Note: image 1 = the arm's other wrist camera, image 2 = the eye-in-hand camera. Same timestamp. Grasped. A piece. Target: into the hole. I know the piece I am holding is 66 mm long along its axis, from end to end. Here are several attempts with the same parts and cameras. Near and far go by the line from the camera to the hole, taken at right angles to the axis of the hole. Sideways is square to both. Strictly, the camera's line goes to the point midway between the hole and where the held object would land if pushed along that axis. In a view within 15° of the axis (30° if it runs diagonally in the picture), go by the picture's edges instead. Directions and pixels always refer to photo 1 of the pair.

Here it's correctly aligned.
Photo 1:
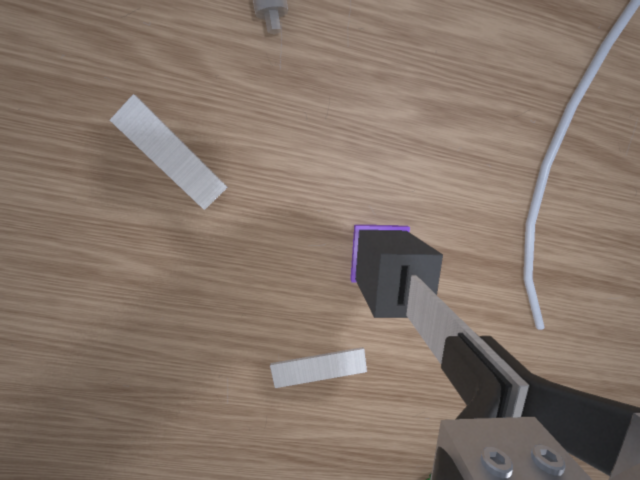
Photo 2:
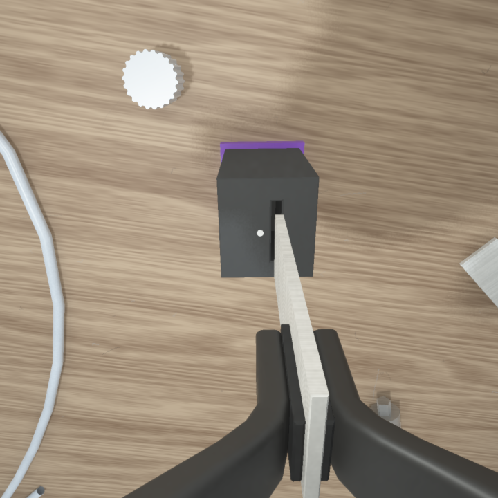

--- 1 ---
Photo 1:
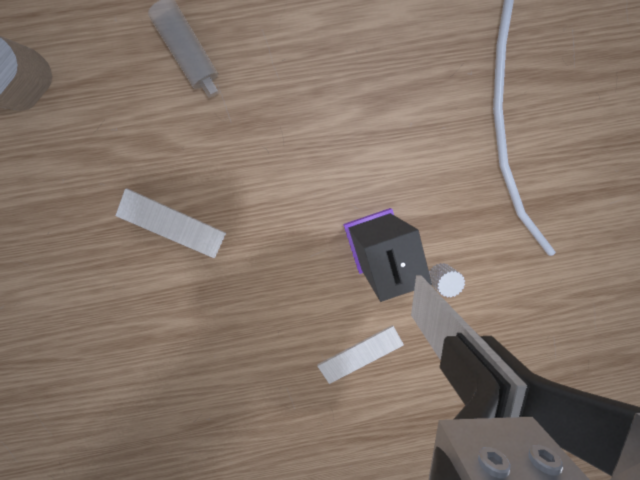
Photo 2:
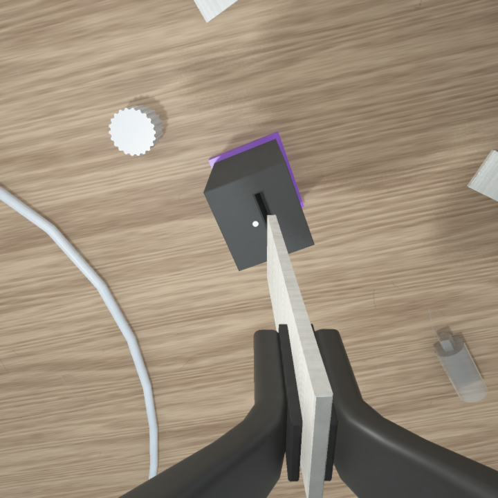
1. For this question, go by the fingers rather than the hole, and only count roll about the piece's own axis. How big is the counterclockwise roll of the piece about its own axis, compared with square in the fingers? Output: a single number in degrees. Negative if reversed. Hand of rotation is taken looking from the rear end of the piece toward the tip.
0.0
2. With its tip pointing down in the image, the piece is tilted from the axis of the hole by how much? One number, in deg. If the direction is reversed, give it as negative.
0.1
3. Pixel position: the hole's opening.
(394, 267)
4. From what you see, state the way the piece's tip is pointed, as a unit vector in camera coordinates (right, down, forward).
[-0.04, -0.26, 0.96]

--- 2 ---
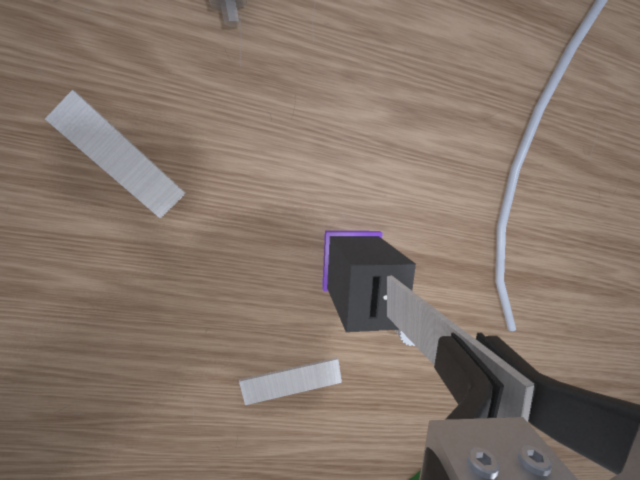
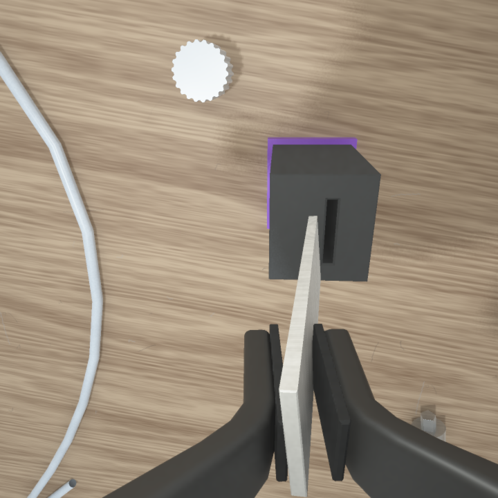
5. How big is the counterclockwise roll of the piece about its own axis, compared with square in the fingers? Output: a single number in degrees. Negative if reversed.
6.3
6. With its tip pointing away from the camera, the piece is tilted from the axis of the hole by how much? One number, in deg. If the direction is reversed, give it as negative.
-4.6
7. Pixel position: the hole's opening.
(375, 297)
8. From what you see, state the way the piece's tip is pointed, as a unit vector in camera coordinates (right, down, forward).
[-0.27, -0.26, 0.93]

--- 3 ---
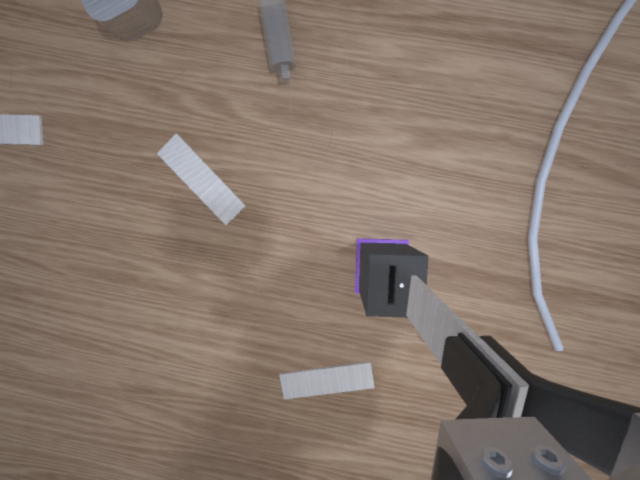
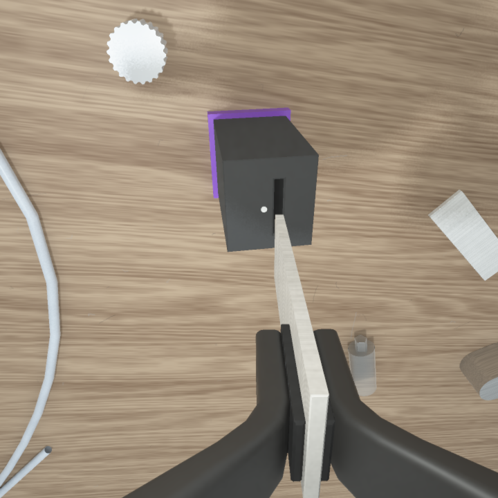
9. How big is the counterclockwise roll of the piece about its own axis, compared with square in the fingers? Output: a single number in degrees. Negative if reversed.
0.0
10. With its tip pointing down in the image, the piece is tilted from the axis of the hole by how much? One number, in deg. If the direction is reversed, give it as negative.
-8.7
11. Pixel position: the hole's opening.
(391, 285)
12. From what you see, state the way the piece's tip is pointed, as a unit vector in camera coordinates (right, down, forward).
[-0.08, -0.26, 0.96]
